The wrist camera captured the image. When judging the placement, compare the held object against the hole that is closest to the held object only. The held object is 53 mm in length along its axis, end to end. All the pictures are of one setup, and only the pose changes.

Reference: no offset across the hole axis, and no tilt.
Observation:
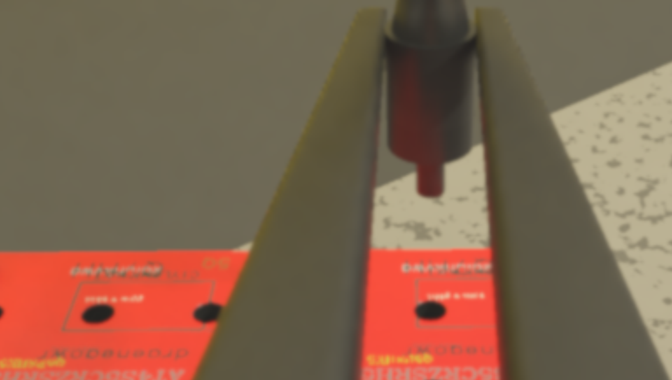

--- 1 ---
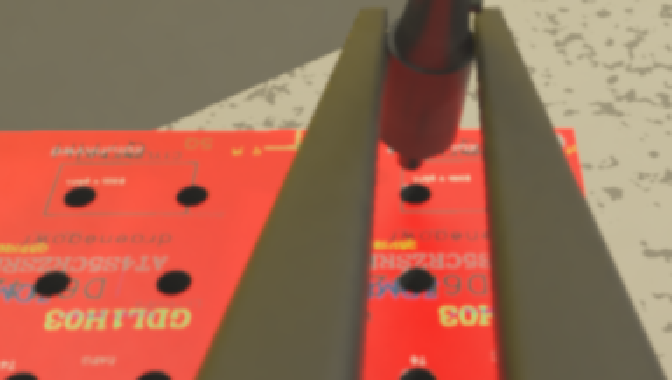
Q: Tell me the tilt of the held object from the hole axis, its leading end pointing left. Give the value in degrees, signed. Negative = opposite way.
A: 7
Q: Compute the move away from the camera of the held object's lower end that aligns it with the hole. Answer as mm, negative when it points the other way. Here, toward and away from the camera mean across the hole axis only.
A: -2.8
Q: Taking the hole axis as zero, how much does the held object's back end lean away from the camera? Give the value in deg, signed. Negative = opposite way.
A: -11
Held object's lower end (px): (410, 160)
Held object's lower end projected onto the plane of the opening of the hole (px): (410, 182)
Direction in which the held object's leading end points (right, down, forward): [-0.13, 0.71, 0.69]

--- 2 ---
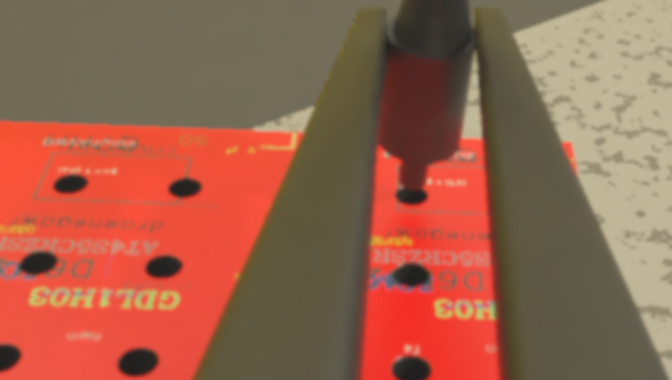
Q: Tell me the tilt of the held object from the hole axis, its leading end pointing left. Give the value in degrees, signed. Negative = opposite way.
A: 3
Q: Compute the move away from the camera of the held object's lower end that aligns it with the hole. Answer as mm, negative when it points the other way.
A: 1.2
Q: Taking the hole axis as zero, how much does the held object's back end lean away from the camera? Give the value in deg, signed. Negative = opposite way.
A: -4
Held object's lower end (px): (412, 180)
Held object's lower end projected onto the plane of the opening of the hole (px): (411, 200)
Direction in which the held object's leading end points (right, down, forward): [-0.11, 0.84, 0.53]

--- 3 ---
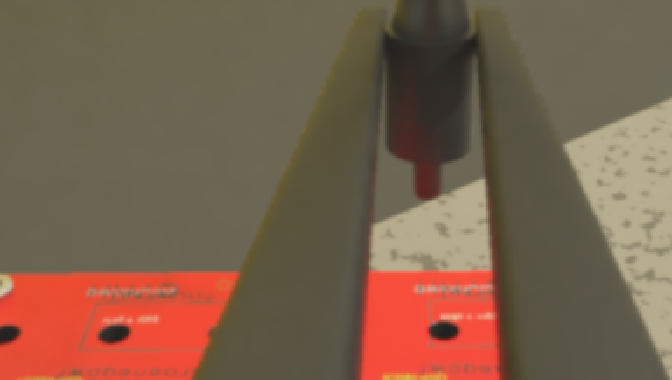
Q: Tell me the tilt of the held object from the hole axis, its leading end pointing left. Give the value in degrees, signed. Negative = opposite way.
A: 1
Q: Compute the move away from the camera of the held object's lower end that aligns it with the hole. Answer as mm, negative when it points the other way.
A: 1.9
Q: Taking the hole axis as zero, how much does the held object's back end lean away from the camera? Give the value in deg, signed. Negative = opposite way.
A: 0
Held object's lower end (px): (427, 192)
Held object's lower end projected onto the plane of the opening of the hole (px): (428, 338)
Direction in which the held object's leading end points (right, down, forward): [-0.02, 0.92, 0.39]

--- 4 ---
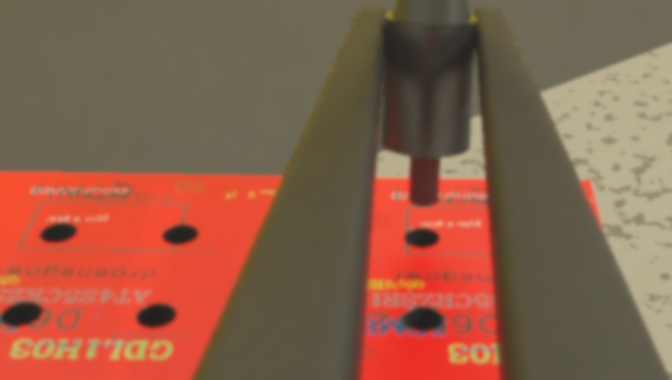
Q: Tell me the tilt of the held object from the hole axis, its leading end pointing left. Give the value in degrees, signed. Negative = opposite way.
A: 1
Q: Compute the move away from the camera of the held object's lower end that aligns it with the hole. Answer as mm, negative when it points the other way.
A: -1.6
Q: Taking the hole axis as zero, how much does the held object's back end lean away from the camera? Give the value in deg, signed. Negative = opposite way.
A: 14
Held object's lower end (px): (423, 201)
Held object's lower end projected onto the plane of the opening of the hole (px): (422, 231)
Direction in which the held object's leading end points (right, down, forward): [-0.04, 0.98, 0.18]
